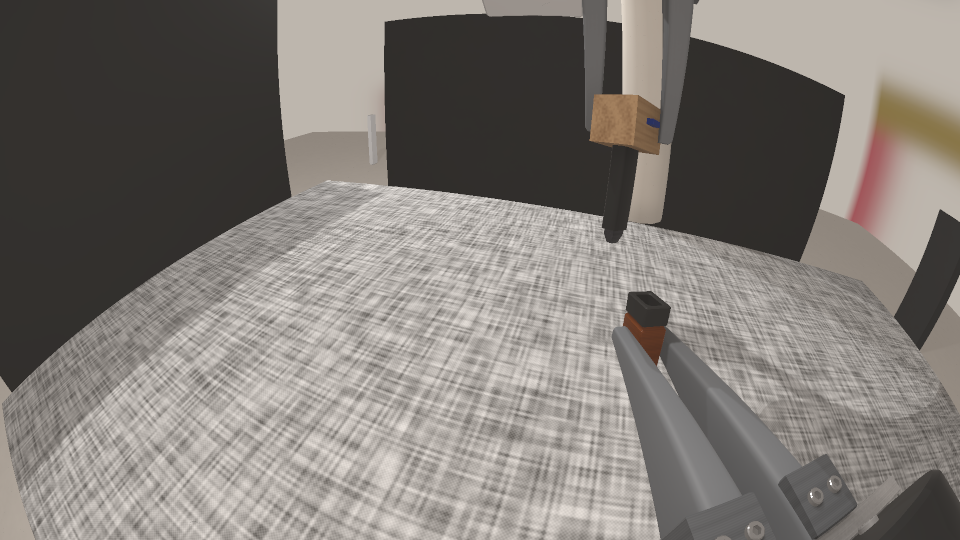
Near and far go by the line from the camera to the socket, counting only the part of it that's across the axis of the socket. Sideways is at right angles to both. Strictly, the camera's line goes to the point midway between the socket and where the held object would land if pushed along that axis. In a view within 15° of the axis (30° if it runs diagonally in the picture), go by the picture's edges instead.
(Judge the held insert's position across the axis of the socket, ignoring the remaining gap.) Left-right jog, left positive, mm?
-16 mm

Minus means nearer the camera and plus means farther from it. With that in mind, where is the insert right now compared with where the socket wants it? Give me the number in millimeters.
+29 mm

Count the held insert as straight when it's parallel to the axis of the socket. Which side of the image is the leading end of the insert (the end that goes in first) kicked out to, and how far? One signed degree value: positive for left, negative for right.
4°

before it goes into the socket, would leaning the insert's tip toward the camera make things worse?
yes

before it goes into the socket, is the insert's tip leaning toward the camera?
yes

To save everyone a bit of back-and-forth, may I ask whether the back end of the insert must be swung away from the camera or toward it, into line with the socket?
Toward
